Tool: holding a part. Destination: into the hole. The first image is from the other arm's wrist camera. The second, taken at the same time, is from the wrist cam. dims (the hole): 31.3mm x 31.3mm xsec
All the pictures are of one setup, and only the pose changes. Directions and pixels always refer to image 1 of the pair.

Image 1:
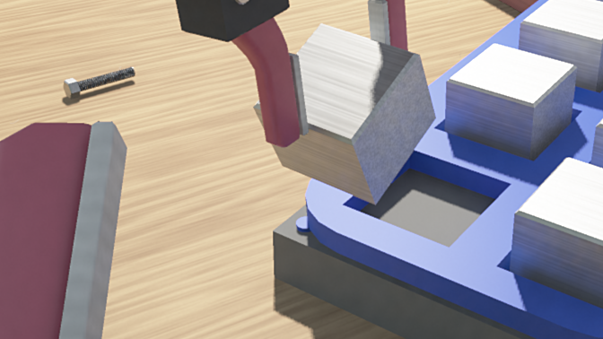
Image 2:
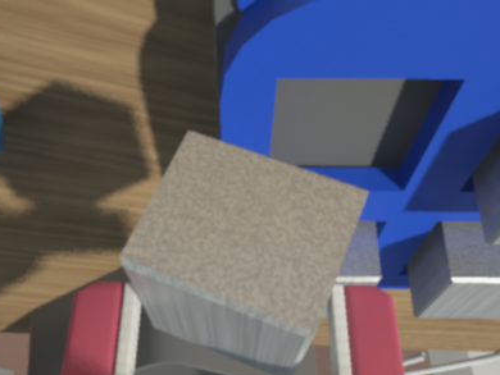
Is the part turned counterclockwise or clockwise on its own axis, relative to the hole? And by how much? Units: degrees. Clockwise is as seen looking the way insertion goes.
0°

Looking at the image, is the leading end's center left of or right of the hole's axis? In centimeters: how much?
left, 1.7 cm

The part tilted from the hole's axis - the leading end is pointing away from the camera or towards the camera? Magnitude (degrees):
away, 19°

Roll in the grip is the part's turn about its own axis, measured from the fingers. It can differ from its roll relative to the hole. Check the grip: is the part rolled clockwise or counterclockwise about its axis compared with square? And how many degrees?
0°

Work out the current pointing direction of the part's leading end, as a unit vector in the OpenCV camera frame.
[0.22, 0.57, 0.79]

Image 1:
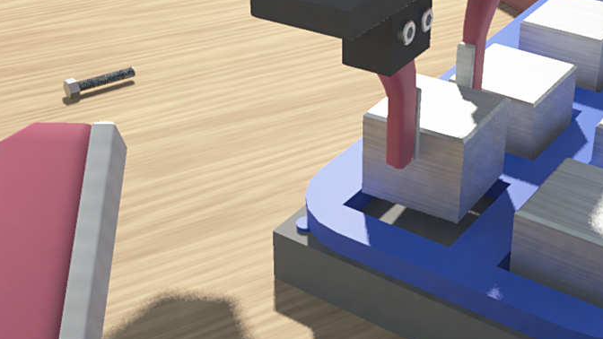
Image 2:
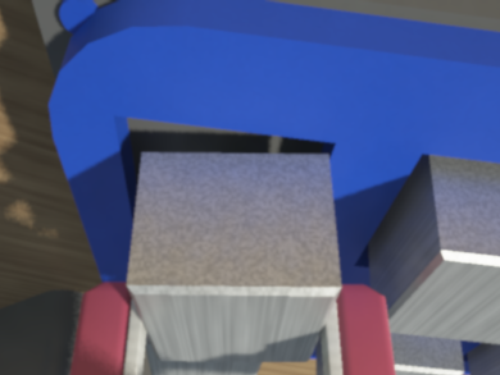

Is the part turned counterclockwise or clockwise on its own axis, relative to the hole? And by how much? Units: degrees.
counterclockwise, 5°

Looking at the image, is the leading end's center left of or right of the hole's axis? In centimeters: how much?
right, 0.1 cm

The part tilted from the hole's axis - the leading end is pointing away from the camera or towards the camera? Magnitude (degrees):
towards, 3°

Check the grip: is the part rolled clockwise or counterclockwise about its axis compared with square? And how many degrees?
0°

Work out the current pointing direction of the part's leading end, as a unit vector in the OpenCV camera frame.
[-0.02, 0.85, 0.53]
